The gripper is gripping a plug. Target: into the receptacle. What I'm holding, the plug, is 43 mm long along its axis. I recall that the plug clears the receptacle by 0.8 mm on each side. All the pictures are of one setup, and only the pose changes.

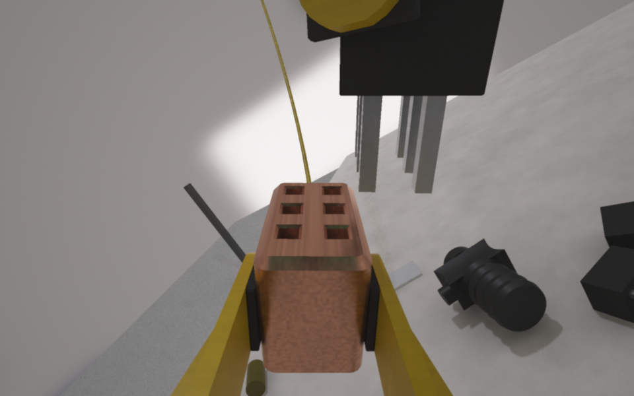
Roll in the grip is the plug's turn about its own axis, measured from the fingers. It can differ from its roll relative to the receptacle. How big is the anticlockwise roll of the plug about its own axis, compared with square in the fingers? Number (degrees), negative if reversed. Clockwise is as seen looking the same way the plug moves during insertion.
27
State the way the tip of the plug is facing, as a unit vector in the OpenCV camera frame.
[0.01, 0.91, 0.42]
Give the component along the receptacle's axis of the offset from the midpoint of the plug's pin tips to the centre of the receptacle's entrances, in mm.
11.8

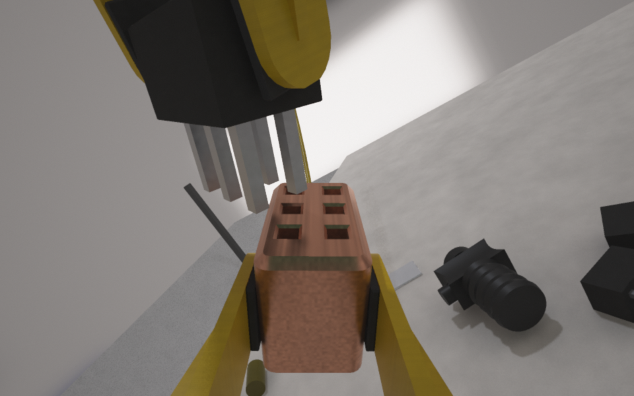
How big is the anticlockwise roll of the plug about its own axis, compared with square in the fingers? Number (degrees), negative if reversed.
-9
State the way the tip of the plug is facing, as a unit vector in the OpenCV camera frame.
[0.14, 0.91, 0.40]
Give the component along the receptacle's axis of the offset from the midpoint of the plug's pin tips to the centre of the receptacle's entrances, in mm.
5.3

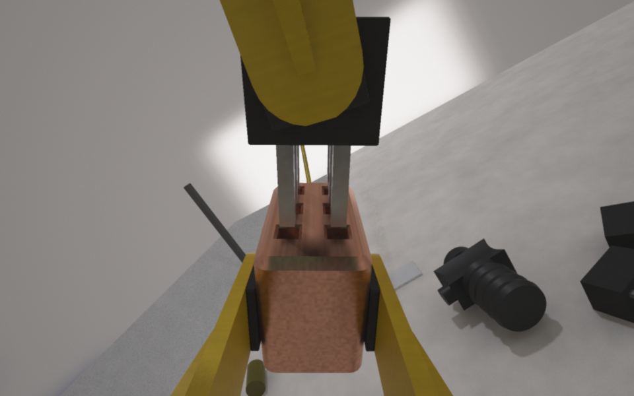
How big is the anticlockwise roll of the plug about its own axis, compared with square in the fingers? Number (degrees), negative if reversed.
0
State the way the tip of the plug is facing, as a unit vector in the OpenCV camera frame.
[-0.01, 0.90, 0.43]
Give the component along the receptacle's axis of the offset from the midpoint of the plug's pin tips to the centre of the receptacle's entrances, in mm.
2.4

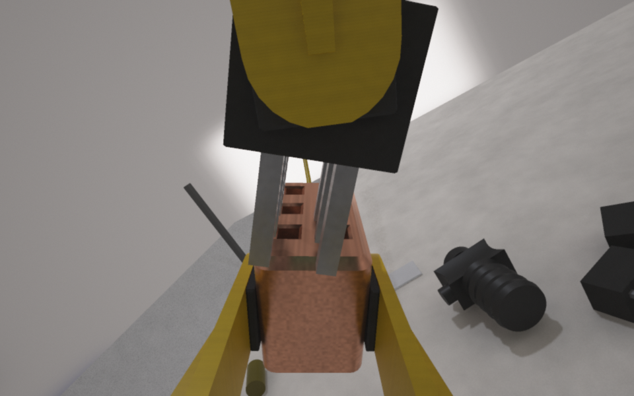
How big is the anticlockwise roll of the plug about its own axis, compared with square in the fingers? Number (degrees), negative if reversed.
0
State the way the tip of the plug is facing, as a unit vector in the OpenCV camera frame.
[-0.16, 0.94, 0.30]
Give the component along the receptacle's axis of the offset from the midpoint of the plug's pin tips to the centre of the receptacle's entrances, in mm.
3.1

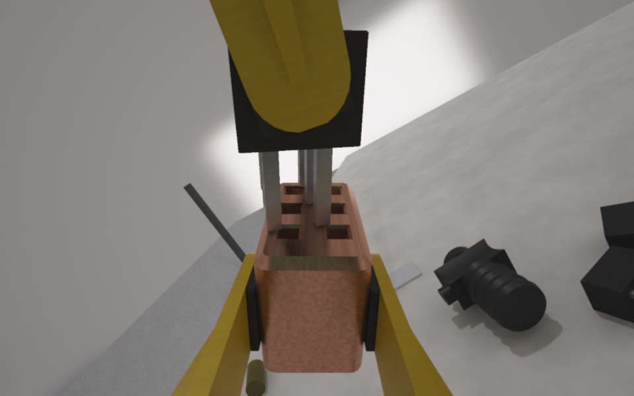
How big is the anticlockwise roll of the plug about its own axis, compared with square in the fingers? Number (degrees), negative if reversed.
0
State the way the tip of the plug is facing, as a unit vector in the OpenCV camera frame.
[-0.01, 0.90, 0.43]
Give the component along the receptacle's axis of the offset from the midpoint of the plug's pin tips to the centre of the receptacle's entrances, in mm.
0.6

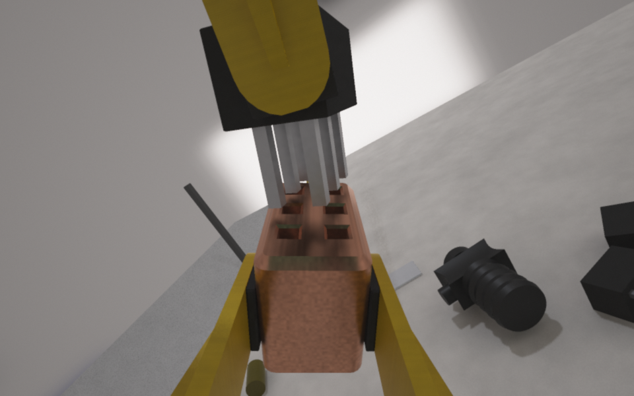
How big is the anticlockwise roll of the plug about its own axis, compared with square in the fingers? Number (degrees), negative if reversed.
-14
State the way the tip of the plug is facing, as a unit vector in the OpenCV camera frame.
[0.16, 0.94, 0.29]
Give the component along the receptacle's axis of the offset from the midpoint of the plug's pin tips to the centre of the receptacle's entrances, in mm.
2.9

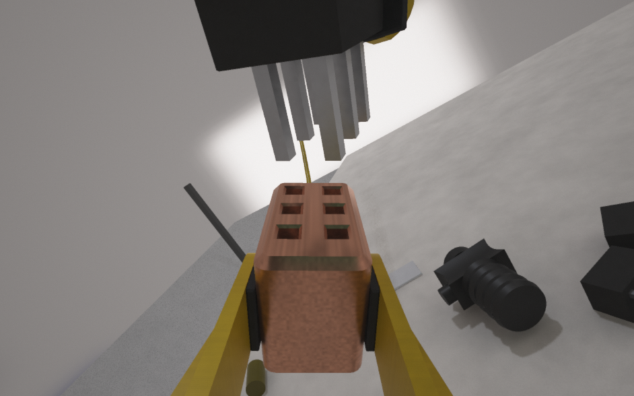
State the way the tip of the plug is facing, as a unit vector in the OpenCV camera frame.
[0.18, 0.86, 0.49]
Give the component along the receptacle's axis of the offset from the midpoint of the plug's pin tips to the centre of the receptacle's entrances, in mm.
19.9

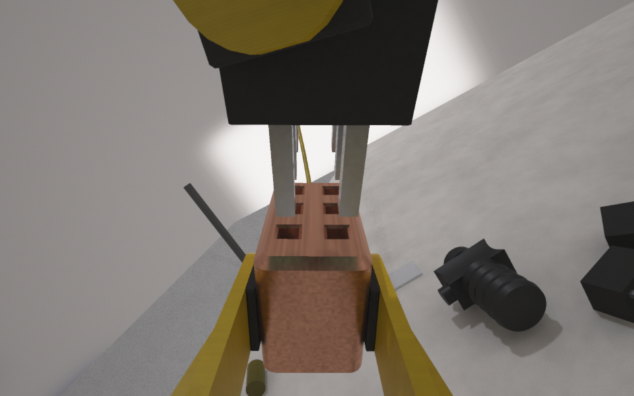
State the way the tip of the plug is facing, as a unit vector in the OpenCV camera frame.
[-0.01, 0.79, 0.61]
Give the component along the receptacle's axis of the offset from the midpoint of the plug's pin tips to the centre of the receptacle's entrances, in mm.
14.3
